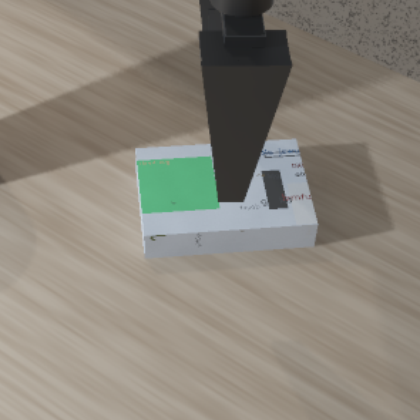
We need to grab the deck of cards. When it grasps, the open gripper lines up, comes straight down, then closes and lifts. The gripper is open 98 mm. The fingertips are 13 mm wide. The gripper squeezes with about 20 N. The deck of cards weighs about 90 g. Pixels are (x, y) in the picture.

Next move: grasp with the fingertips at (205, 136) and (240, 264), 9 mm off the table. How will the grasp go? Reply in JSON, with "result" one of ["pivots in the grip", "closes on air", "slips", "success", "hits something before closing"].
{"result": "success"}
